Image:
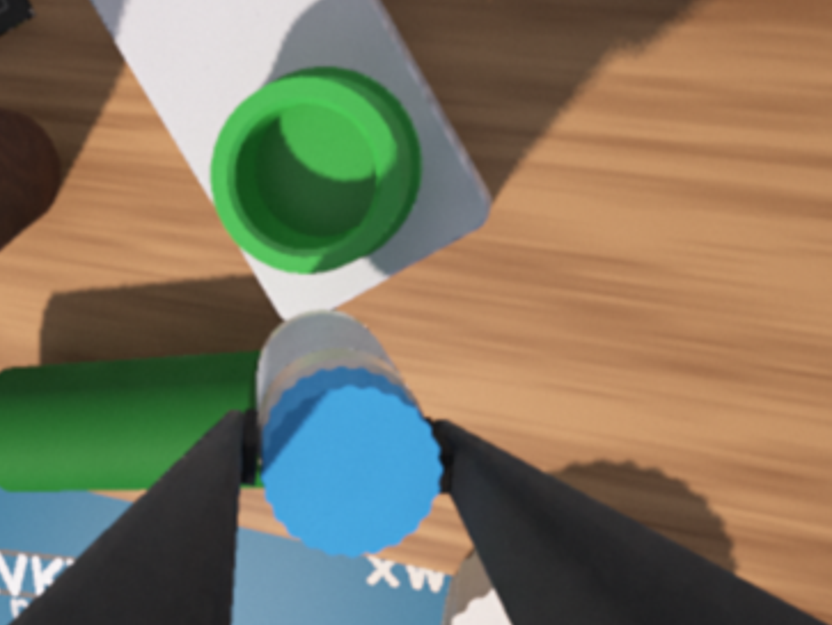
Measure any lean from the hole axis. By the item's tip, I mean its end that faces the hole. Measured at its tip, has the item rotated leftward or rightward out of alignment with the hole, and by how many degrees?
Leftward, 15°
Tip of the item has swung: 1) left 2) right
1
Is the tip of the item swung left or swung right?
It's swung left.
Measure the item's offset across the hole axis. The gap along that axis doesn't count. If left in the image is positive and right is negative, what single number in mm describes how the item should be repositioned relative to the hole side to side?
+6.2 mm
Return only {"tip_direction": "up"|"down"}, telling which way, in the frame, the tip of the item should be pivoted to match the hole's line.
{"tip_direction": "up"}
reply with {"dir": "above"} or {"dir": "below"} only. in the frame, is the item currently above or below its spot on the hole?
{"dir": "below"}
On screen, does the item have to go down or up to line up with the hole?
Up
